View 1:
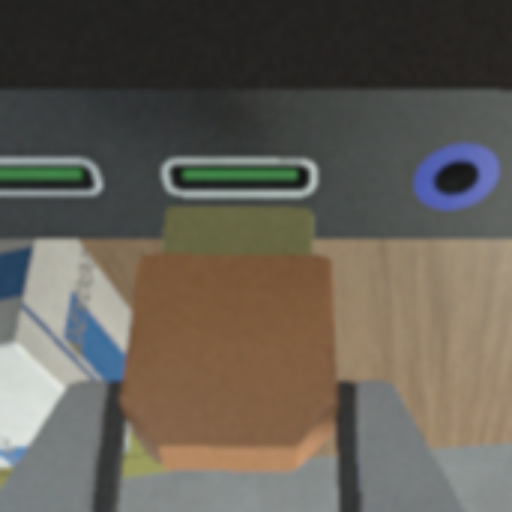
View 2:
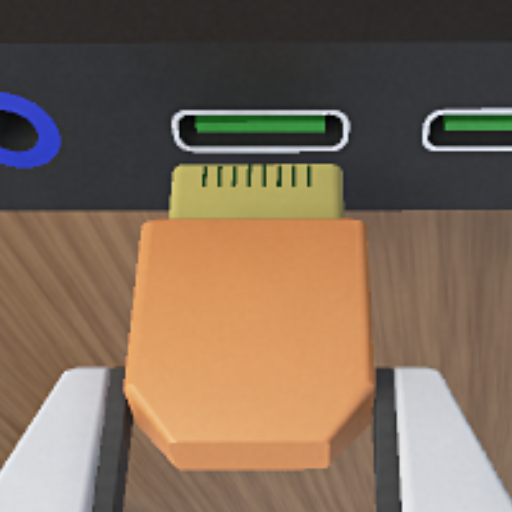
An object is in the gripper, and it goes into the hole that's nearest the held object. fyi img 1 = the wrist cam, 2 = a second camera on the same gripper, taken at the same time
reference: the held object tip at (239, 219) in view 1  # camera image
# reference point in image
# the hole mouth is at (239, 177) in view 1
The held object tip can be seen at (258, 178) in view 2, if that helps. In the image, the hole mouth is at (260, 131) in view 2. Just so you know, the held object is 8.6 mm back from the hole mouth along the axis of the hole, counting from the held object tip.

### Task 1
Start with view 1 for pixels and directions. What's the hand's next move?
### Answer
It's lined up and straight, so push it straight in.

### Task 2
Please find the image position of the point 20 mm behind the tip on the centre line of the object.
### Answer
(234, 327)

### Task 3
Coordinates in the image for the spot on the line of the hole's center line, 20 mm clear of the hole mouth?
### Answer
(236, 278)

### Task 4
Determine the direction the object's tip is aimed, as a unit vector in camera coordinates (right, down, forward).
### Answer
[0.01, -0.89, 0.47]

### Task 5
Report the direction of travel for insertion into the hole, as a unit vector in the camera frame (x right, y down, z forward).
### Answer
[0.00, -0.89, 0.46]

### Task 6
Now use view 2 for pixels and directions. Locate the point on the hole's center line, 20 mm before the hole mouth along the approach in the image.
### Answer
(257, 246)

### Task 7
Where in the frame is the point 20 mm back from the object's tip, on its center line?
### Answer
(254, 303)

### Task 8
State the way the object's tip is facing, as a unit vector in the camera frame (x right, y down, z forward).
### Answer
[-0.01, -0.89, 0.46]

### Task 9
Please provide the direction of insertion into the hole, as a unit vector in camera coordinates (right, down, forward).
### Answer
[0.00, -0.89, 0.46]

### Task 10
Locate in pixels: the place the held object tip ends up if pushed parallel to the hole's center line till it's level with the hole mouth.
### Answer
(259, 130)

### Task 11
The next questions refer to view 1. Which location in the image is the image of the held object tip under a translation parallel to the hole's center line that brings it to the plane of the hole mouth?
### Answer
(240, 177)
